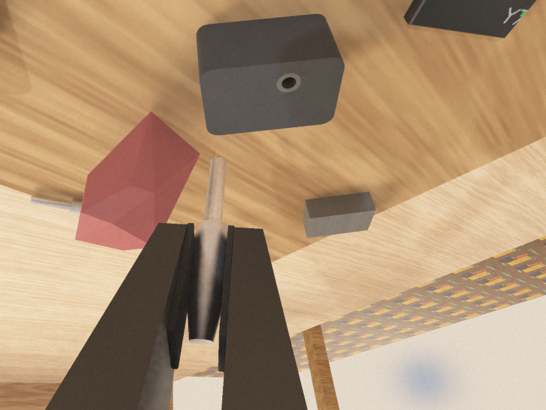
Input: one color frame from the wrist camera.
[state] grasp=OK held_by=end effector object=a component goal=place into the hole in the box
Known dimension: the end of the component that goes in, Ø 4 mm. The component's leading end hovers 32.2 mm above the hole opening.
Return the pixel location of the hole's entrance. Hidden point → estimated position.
[288, 82]
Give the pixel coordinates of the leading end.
[218, 159]
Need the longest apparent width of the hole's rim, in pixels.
15 px
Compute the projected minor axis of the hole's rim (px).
11 px
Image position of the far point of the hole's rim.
[289, 88]
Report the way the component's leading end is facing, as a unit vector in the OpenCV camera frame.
[0.05, -0.83, 0.56]
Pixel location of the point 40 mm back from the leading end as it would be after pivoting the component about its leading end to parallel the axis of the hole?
[235, 330]
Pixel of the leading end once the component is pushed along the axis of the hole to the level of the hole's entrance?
[210, 73]
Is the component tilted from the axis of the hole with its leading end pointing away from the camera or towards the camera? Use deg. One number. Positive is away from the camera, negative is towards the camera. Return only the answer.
-1
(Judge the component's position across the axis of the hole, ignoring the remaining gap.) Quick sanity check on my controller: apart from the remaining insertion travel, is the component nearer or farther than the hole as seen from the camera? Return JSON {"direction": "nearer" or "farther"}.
{"direction": "nearer"}
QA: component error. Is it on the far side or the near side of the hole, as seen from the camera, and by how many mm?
Near side, 9.7 mm
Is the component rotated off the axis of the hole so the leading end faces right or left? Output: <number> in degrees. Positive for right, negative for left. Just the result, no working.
+9
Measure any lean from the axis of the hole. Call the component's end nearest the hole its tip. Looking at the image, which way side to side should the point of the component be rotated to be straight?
Left
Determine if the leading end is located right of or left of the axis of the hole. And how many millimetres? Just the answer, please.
Left, 22.4 mm
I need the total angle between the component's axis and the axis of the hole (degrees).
9°
